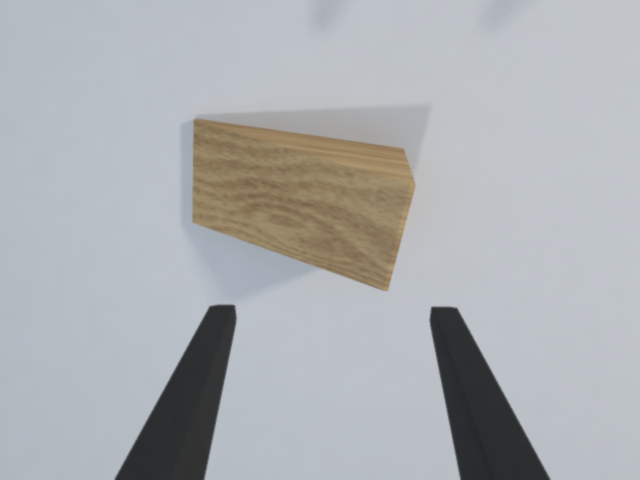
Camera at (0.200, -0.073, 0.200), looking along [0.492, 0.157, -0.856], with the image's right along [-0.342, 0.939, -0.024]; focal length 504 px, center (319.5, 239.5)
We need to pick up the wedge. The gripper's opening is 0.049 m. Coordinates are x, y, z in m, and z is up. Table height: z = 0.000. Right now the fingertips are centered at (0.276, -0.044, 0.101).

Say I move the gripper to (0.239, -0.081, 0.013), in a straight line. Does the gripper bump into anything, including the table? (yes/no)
no
